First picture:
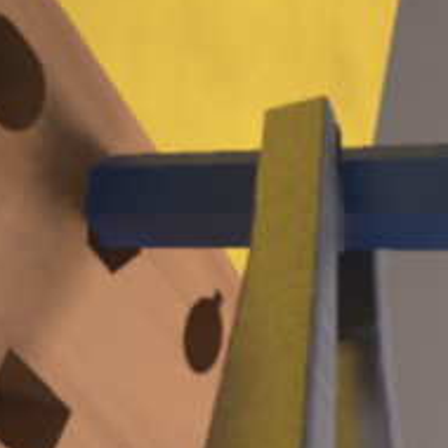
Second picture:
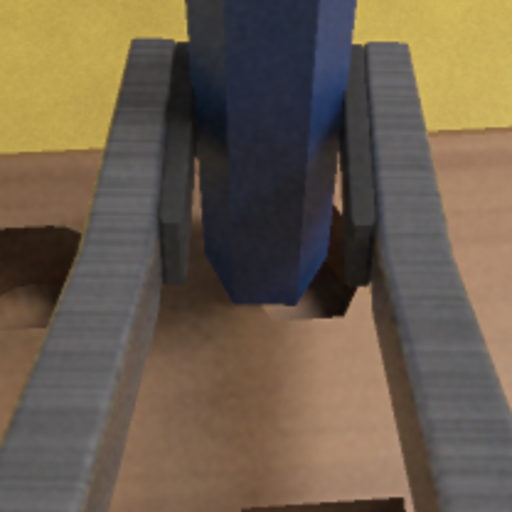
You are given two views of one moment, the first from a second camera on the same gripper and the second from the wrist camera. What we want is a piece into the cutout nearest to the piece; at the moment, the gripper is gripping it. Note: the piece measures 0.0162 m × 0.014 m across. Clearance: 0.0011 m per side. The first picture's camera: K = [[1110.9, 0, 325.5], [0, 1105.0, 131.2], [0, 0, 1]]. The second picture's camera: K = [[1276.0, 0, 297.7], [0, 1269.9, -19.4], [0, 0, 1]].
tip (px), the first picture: [111, 200]
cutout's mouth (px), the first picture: [117, 221]
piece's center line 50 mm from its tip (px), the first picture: [391, 196]
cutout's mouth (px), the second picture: [303, 260]
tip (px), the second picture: [265, 254]
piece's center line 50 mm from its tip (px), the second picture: [269, 57]
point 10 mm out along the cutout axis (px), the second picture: [306, 231]
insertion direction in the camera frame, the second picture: [-0.03, 0.56, 0.83]
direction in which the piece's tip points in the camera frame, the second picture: [-0.03, 0.57, 0.82]
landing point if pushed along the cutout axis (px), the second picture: [265, 258]
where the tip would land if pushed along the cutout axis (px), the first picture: [105, 200]

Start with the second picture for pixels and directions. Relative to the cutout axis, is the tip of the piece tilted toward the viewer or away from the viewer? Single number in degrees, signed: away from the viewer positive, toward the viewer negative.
-1

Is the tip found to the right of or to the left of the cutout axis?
left

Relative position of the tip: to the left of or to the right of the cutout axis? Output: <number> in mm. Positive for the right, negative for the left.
-5.1

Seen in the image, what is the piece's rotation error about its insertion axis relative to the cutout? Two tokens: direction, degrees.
clockwise 4

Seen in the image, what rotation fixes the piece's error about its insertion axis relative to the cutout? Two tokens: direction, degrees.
anticlockwise 4

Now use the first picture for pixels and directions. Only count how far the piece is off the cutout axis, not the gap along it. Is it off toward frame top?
Yes

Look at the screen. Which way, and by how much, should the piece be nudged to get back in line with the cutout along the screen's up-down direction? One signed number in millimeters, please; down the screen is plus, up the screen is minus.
+3.5 mm
